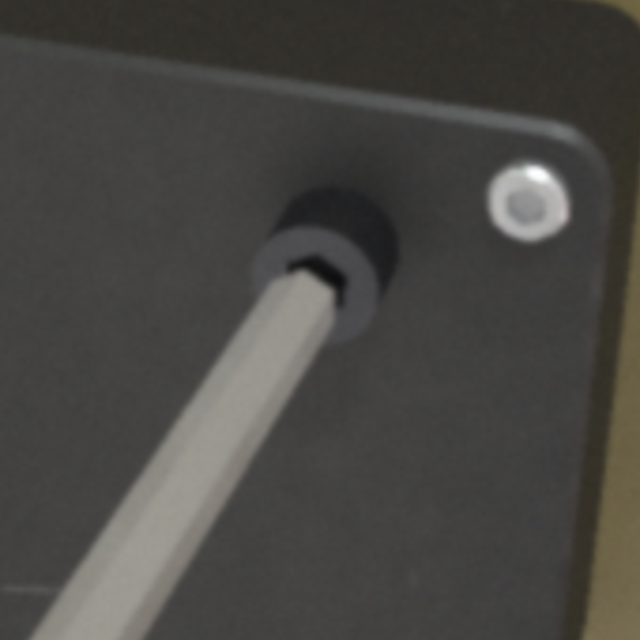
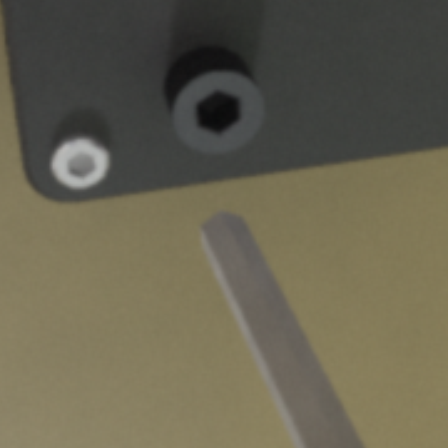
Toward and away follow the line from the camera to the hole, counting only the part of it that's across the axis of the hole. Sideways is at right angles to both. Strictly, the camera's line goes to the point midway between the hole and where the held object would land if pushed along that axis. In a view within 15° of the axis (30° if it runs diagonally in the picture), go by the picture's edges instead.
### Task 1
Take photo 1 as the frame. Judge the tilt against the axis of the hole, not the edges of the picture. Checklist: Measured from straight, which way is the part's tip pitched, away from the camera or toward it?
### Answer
The tip is pitched 2.6° toward the camera.
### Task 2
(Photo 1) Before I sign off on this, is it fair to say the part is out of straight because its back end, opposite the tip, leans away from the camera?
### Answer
Yes
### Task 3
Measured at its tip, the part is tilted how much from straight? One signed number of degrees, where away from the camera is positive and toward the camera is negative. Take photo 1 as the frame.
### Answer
-2.6°
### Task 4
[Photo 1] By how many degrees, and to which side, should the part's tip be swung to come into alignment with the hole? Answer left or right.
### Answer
2.2 degrees, left
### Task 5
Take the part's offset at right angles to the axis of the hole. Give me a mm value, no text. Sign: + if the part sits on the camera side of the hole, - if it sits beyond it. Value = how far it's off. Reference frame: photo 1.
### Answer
6
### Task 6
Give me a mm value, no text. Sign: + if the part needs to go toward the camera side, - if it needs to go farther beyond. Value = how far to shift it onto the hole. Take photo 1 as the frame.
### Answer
-6
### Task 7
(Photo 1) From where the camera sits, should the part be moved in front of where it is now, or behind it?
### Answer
behind
